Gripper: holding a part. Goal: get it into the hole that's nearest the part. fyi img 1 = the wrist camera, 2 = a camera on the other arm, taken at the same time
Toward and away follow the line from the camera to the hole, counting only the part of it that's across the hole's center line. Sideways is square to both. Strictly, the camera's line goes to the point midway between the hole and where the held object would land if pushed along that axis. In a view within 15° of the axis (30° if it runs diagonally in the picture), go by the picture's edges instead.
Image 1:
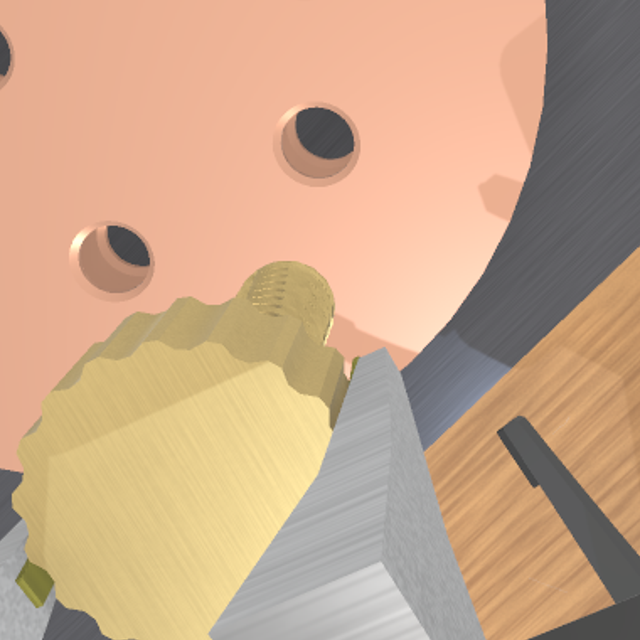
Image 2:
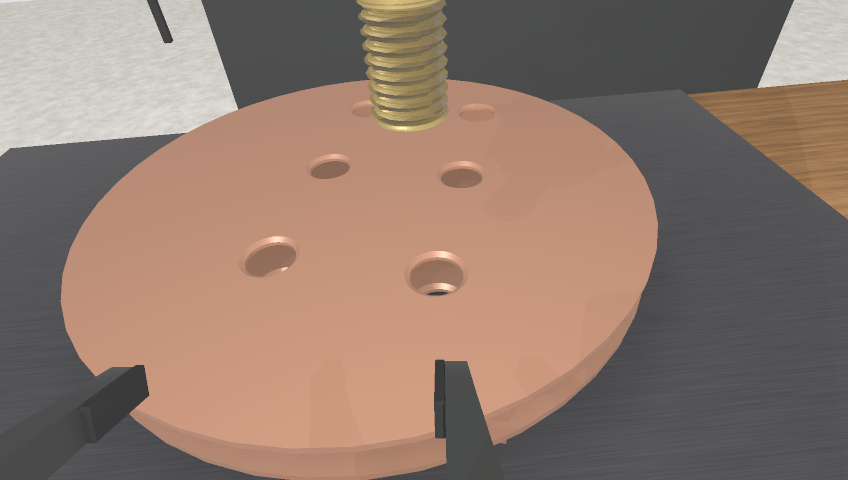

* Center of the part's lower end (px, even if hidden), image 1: (288, 304)
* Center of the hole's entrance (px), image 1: (316, 144)
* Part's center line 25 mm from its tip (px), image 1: (257, 366)
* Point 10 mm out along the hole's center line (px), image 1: (309, 154)
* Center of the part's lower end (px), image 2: (410, 116)
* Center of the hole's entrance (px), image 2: (436, 272)
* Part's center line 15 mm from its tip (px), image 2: (405, 57)
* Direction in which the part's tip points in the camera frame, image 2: [0.05, 0.77, 0.64]
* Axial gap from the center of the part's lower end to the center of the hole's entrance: 72 mm
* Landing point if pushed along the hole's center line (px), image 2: (426, 303)
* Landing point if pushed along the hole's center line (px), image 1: (343, 192)

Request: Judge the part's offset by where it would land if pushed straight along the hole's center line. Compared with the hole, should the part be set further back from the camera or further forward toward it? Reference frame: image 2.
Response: Further back

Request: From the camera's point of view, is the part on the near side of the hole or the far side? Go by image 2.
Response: The near side.

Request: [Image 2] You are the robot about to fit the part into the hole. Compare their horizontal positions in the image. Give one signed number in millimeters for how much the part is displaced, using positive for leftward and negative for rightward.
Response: +5 mm

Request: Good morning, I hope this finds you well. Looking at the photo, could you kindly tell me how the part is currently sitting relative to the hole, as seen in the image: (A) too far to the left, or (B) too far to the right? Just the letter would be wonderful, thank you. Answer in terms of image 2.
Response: A
